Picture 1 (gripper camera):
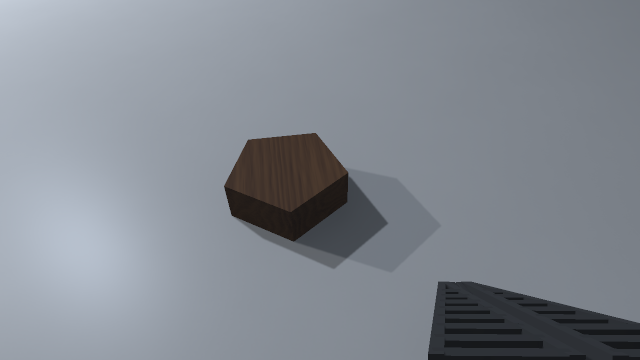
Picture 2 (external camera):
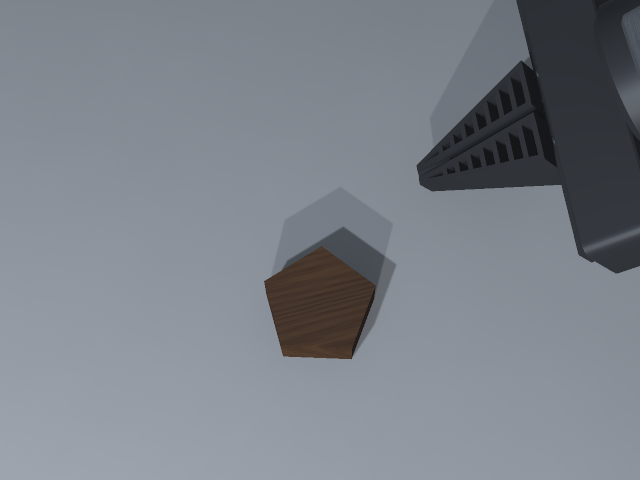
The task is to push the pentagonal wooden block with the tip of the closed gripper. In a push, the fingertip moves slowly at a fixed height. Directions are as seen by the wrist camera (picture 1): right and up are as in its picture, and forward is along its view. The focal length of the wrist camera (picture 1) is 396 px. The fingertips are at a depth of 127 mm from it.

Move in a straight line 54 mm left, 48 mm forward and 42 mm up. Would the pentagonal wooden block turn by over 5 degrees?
Yes.

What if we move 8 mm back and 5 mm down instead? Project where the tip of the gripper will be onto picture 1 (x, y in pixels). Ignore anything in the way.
(463, 322)

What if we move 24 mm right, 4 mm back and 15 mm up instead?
(538, 253)

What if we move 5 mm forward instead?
(449, 293)
